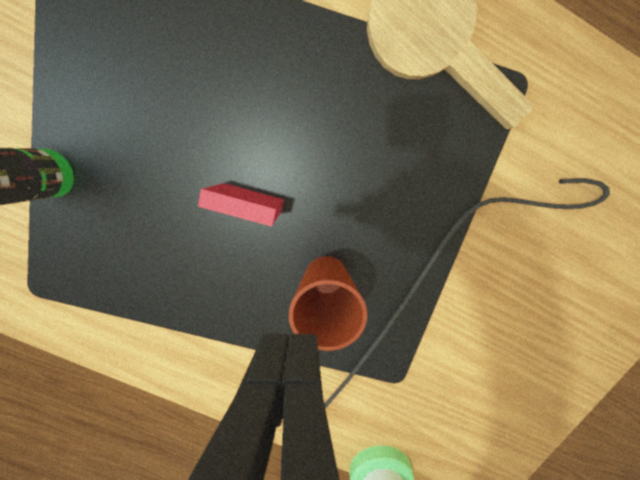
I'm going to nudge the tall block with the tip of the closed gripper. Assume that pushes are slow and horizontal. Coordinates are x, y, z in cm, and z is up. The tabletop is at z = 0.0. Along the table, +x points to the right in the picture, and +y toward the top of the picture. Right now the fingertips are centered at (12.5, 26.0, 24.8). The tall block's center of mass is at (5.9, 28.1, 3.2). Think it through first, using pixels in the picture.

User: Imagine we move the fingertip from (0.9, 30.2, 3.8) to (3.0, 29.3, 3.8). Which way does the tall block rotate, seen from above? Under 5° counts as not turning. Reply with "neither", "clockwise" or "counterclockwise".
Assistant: Center of mass: (245, 202)
Path: (191, 183) to (213, 192)
The line of the push goes through the center of mass.
That leaves almost no lever to turn it.
Answer: neither
